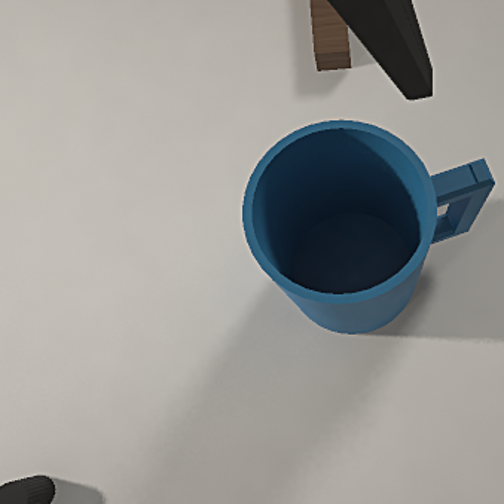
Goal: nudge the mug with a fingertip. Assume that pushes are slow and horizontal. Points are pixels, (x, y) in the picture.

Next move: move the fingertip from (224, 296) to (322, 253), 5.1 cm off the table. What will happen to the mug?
It slides along with almost no turn.

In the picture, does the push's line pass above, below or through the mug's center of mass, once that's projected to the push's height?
Through it

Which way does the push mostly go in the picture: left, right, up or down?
right
